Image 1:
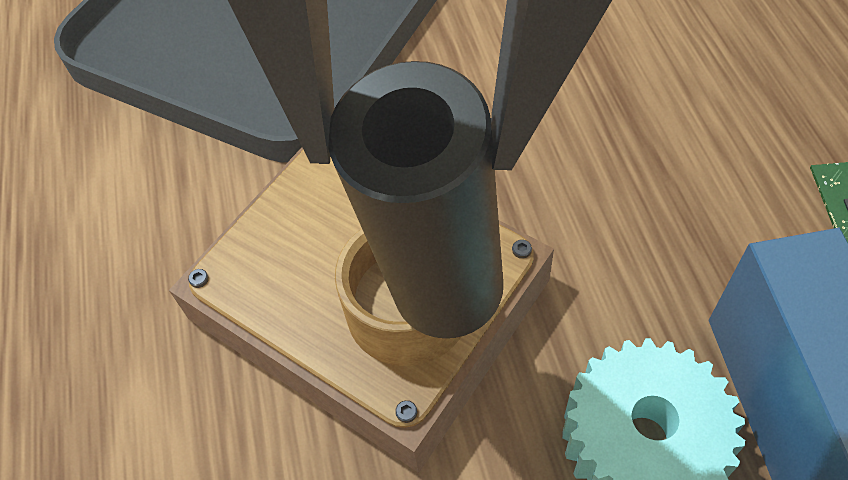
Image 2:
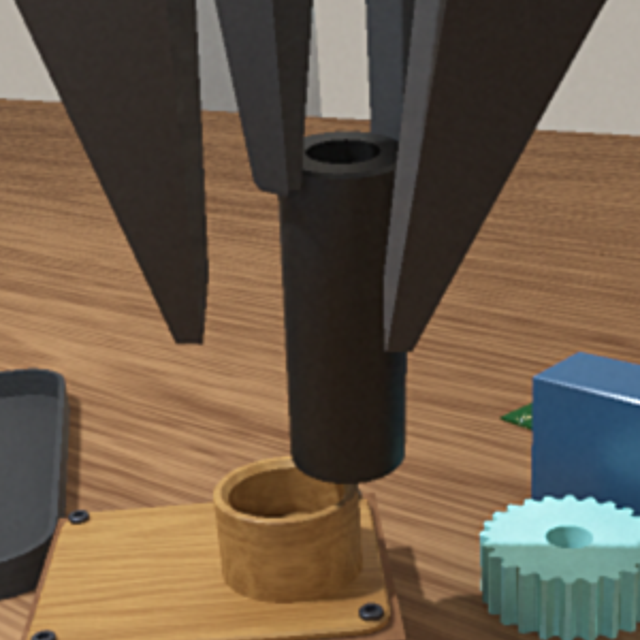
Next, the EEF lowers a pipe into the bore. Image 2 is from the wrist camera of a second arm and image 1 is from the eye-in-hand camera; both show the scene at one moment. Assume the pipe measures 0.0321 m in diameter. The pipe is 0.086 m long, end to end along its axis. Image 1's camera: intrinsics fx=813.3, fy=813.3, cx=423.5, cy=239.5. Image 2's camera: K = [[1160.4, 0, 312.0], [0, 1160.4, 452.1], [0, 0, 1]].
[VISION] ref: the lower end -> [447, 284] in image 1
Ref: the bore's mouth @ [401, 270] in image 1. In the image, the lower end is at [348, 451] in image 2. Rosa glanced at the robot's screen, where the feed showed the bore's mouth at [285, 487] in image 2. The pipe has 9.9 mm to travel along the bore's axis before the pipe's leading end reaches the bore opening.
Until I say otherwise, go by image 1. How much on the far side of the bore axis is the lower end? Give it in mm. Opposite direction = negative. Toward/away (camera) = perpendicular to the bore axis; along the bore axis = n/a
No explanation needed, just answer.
-12.6
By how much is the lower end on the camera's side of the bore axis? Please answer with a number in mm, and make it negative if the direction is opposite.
12.6
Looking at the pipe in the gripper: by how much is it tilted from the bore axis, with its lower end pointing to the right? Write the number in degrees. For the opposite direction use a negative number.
4
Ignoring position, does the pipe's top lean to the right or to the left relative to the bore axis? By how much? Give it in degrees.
4 degrees left
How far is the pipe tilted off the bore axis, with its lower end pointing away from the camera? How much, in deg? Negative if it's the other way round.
7
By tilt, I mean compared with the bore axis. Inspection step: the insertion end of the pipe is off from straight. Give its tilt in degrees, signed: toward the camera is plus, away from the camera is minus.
-7°
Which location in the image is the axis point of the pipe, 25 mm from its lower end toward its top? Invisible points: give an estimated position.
[439, 250]
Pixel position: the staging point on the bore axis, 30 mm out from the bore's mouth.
[392, 216]
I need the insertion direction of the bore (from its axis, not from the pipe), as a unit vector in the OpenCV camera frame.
[0.06, 0.53, 0.85]
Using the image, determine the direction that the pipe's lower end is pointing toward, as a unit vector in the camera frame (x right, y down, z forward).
[0.12, 0.41, 0.91]
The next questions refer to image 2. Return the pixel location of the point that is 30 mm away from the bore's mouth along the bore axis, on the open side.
[277, 388]
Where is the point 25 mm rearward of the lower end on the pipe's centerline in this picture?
[346, 373]
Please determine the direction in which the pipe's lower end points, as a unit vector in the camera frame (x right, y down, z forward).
[0.03, 0.84, 0.55]
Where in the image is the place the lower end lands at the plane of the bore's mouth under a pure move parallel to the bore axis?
[349, 483]
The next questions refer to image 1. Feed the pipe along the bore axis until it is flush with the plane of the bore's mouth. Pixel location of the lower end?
[448, 301]
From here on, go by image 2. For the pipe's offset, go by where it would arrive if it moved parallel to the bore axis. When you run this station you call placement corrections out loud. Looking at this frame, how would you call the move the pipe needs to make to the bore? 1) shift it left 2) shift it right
1
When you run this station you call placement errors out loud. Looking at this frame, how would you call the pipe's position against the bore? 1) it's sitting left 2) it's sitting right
2
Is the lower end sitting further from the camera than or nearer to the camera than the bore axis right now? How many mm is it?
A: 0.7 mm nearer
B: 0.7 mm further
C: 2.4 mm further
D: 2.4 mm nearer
A
